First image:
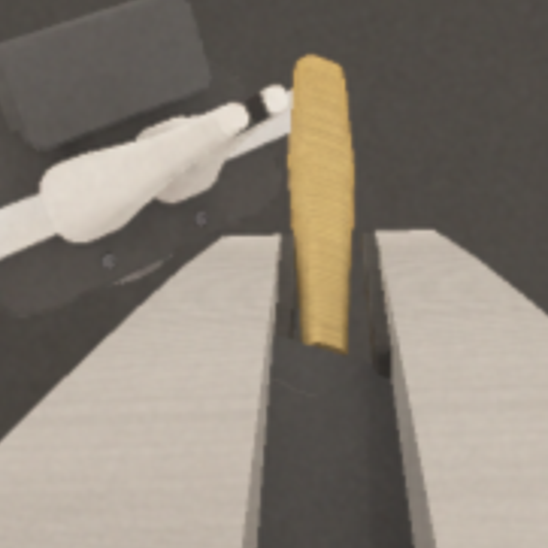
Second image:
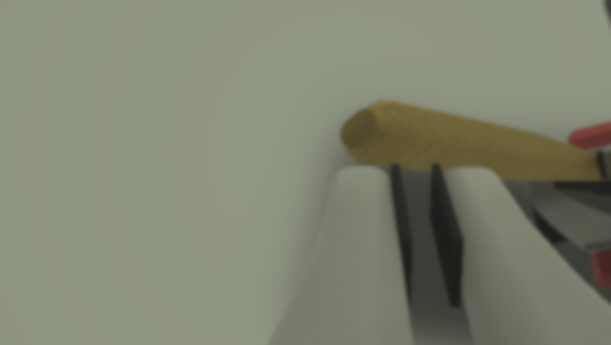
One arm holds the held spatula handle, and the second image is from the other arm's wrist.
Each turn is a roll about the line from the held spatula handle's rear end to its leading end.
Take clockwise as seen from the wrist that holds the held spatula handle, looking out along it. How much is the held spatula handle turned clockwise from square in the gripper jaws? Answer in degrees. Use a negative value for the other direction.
21.4
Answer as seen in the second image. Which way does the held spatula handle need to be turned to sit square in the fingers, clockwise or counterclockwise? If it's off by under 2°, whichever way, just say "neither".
Clockwise
